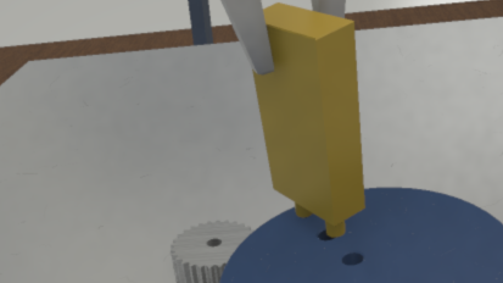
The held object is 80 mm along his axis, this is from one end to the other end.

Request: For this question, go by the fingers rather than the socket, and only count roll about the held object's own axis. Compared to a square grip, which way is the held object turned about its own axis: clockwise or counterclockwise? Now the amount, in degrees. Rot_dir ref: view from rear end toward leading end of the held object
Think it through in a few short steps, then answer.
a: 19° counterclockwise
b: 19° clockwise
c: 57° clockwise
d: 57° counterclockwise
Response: Across its leading end, its midline runs from [313, 226] to [326, 218]
Square in the fingers, that would run from [311, 225] to [328, 220]
So it's rolled about 19° counterclockwise
=> a
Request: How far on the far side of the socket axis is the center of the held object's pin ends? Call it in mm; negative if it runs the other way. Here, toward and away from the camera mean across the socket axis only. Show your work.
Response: Leading end at [320, 222], socket at [339, 245]
Gap along the axis ≈ 0.9 mm
Pushed straight in, it lands at [320, 224]
Its miss has a component of 23.8 px away from the camera
Scale that way ≈ 1.43 px/mm
Offset = 23.8 / 1.43 = 16.6 mm
=> 16.6
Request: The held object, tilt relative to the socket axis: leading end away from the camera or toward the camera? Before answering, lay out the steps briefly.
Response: If it were straight, the held object would be seen about 57° from end-on
It's seen about 54° from end-on
Its rear end leans 57 - 54 = 3° toward the camera, so its leading end points away from the camera
=> Away
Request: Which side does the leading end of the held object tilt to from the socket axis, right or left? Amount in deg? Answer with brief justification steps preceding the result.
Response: Leading end at [320, 222]
50 mm back along its center line: [306, 107]
If it were straight, that would be at [301, 105]
The difference has a component of 4.2 px right
At about 2.88 px/mm, that's 4.2 / 2.88 = 1.5 mm
Its rear end leans asin(1.5 / 50) = 2° that way, so its leading end points left
=> Left, 2°
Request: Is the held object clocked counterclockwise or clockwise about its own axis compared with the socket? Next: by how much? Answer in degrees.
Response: Counterclockwise, 12°
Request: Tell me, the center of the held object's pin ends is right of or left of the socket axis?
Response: Left
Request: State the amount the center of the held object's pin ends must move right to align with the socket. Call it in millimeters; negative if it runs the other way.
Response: 6.2
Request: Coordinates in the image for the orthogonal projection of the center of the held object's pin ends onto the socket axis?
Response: [339, 243]
